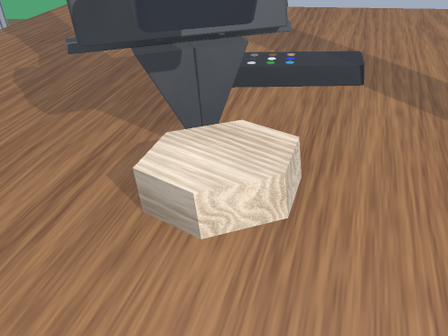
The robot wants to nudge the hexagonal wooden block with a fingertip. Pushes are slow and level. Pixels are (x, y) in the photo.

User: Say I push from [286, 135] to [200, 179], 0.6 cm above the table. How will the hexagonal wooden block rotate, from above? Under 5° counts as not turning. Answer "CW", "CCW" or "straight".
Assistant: CCW
